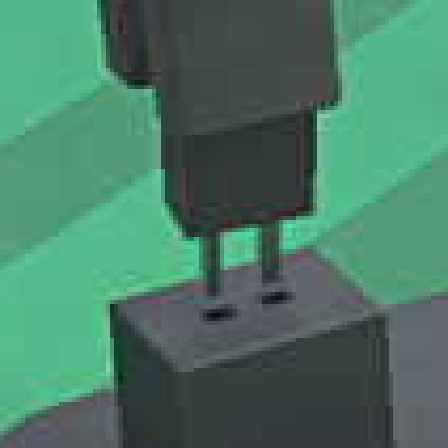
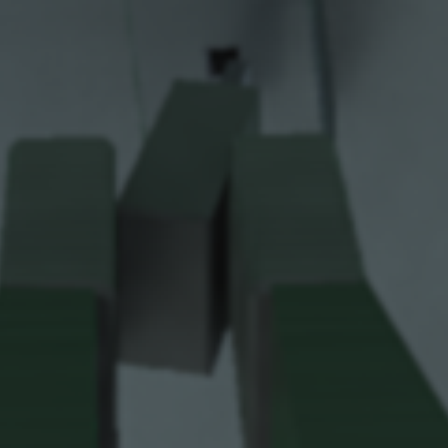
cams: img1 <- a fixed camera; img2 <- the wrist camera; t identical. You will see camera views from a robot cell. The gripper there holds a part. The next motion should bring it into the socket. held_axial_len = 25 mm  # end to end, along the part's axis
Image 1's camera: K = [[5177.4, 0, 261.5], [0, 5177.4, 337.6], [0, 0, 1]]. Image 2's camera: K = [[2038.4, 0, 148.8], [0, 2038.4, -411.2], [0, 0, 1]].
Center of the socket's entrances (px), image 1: [245, 304]
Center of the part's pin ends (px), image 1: [239, 285]
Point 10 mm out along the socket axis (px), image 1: [237, 196]
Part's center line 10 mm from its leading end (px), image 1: [238, 185]
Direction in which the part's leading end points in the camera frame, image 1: [0.00, 0.81, 0.59]
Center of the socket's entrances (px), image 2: [228, 95]
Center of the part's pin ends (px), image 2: [239, 102]
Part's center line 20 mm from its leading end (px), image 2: [180, 250]
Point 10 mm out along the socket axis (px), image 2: [219, 162]
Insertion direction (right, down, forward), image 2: [0.10, -0.22, 0.97]
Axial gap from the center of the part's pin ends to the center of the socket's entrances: 1.3 mm
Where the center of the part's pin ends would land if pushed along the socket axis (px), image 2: [240, 93]
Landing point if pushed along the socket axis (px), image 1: [240, 299]
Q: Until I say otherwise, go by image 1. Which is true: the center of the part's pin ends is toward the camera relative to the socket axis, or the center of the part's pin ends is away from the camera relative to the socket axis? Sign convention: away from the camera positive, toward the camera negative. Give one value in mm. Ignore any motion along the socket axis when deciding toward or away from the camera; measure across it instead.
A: +0.8
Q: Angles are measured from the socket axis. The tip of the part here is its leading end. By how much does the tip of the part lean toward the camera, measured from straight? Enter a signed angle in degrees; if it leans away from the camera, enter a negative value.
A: -7°
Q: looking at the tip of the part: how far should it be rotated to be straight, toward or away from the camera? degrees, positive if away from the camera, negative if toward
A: -7°
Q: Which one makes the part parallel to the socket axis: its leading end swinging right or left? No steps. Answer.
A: Right
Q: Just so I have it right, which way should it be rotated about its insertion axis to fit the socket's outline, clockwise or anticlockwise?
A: Anticlockwise
